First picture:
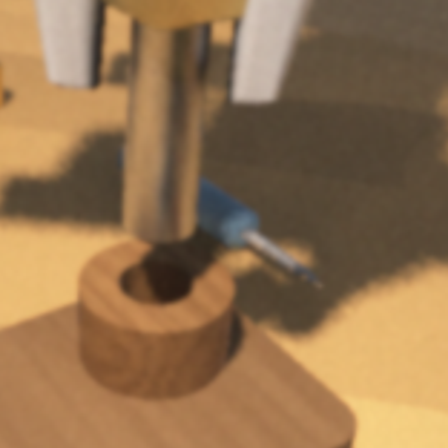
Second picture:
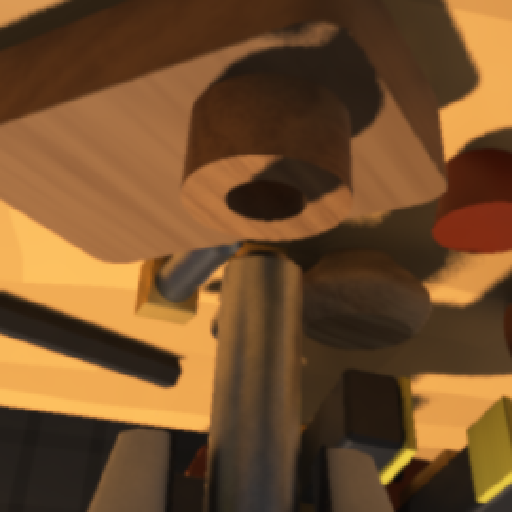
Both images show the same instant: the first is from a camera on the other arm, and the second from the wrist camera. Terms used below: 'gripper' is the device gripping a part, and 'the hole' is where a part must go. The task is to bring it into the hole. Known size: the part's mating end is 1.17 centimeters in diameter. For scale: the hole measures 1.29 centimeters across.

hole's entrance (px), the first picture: (156, 282)
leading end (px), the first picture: (158, 232)
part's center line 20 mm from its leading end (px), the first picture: (165, 121)
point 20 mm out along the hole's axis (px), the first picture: (162, 179)
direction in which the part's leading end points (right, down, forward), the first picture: [-0.07, 0.77, 0.64]
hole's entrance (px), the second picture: (266, 201)
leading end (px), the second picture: (263, 261)
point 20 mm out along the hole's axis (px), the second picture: (260, 327)
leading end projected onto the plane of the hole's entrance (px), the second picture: (266, 201)
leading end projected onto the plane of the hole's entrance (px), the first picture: (156, 282)
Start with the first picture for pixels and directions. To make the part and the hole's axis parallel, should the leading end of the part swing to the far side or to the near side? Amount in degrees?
0°
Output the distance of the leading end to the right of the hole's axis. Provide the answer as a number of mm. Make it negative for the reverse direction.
0.0
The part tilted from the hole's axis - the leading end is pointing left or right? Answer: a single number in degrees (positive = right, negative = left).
0
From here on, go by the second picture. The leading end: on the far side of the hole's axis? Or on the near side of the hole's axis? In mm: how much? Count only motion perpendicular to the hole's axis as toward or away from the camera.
0.1 mm to the near side
